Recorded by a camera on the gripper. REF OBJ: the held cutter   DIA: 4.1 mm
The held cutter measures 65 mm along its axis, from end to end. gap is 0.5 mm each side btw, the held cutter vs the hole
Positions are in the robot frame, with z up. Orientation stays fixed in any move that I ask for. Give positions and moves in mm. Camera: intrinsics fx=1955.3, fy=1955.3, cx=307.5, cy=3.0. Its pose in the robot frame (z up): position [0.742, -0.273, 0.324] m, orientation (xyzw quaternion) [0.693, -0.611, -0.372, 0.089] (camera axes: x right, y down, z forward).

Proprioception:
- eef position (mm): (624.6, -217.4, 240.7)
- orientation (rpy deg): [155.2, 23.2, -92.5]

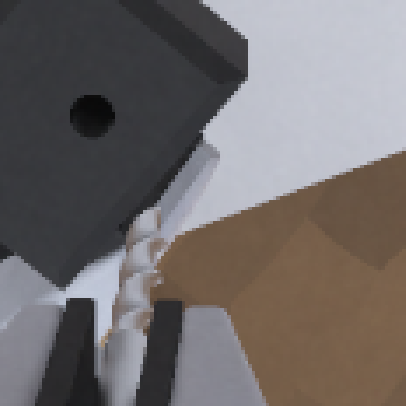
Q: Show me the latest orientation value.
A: [155.2, 23.2, -92.5]
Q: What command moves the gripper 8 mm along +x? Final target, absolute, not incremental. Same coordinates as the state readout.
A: (632.6, -217.4, 240.7)
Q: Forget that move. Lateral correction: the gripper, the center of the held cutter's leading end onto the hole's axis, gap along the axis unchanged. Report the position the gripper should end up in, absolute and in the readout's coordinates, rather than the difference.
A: (629.1, -209.6, 241.9)
